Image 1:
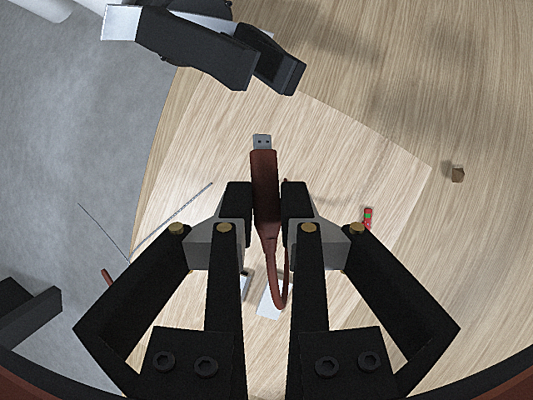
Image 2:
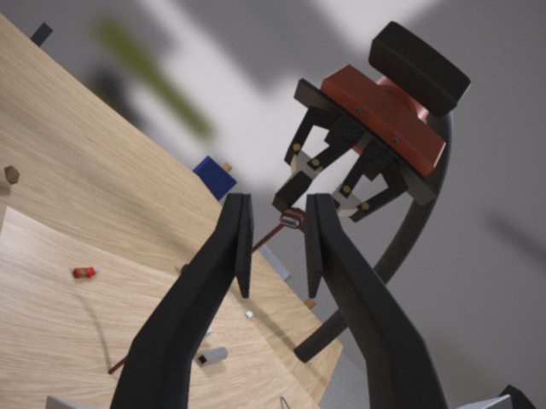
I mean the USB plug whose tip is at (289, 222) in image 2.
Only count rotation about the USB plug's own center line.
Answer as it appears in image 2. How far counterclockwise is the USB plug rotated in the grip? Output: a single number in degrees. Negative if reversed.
24

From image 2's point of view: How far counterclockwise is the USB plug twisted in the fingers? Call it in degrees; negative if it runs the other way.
24

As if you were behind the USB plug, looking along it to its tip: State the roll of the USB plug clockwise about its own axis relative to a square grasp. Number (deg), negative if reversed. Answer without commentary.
24

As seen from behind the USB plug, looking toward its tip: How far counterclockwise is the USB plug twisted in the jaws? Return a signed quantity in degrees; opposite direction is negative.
-24
